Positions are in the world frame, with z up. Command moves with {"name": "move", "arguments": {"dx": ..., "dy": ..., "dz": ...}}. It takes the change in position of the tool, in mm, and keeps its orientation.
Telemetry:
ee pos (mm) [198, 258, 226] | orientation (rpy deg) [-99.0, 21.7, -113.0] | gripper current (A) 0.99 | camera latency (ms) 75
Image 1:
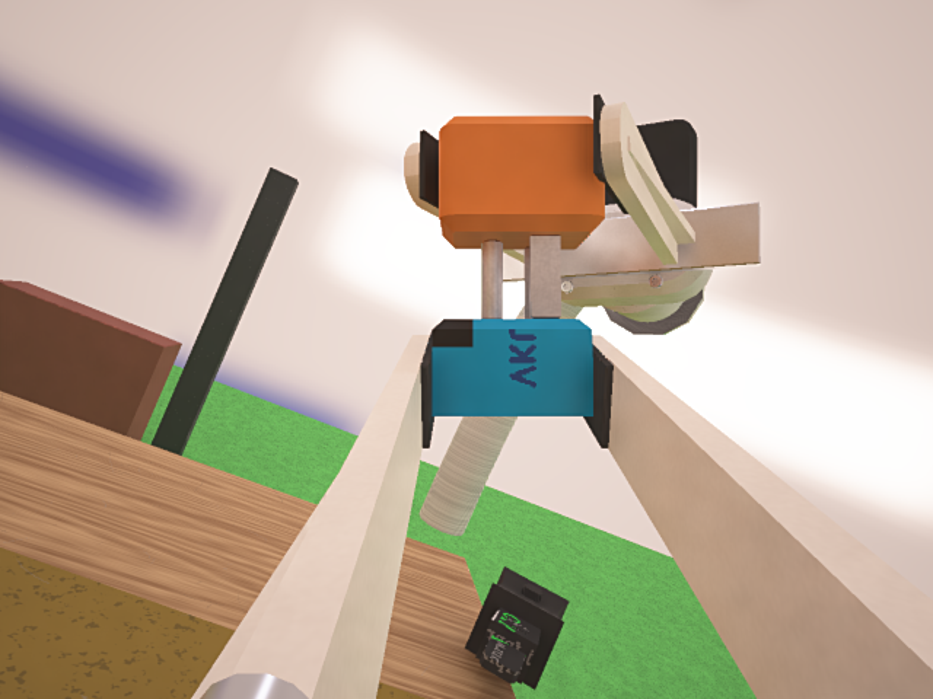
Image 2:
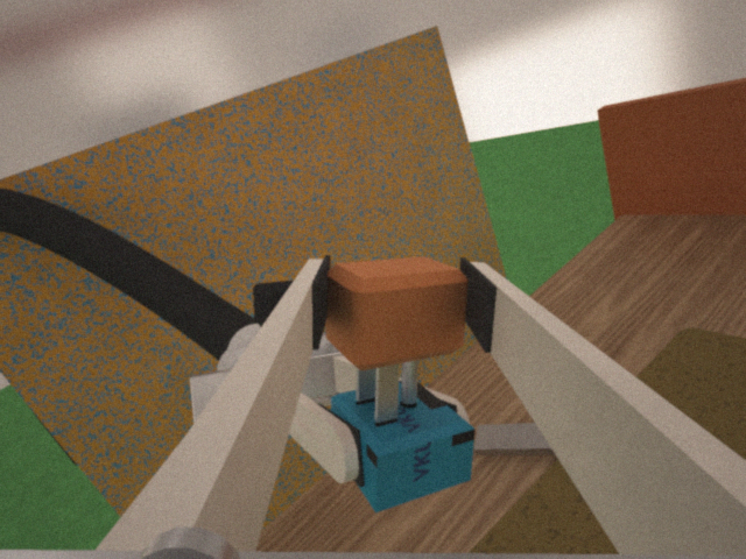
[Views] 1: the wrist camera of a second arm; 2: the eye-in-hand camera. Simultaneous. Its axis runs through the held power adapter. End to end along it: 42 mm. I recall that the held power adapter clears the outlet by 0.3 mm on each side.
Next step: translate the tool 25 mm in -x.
{"name": "move", "arguments": {"dx": -25, "dy": 0, "dz": 0}}
